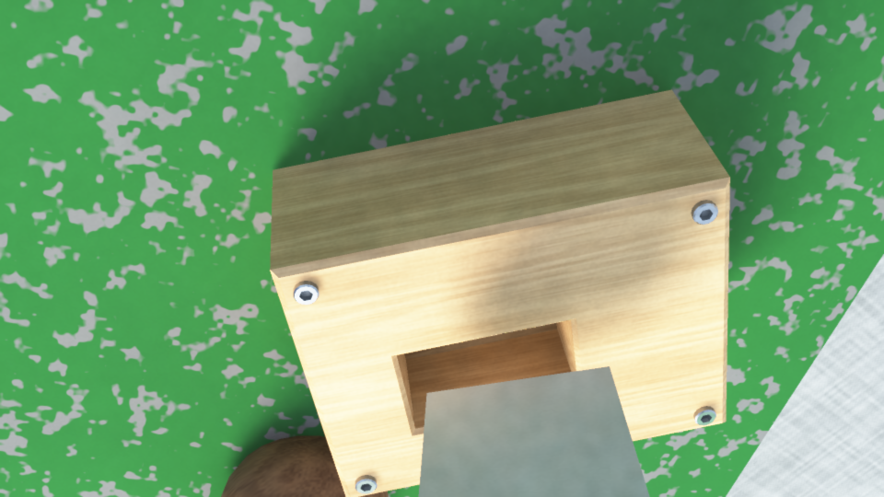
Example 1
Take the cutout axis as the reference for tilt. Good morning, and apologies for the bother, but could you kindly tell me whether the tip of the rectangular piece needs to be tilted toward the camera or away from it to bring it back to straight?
Toward
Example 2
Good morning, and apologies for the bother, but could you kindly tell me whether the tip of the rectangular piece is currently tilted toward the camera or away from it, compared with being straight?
Away
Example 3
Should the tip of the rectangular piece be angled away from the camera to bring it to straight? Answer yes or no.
no
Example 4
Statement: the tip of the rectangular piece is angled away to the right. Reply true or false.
true
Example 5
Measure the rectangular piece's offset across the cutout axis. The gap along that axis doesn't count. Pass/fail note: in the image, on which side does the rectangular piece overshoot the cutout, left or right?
Right
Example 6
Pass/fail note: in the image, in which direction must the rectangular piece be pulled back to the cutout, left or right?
Left
